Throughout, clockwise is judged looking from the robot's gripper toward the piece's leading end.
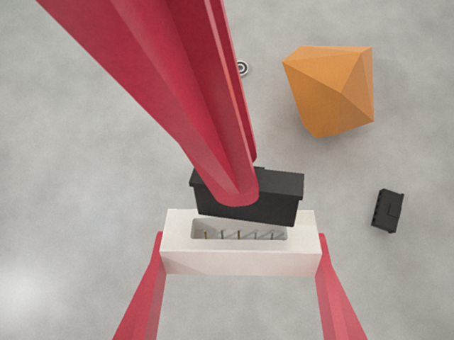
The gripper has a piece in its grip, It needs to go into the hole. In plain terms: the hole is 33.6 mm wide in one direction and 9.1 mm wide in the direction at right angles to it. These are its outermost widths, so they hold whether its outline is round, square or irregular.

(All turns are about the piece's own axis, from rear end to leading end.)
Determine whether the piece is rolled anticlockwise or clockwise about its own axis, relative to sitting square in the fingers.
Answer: Clockwise
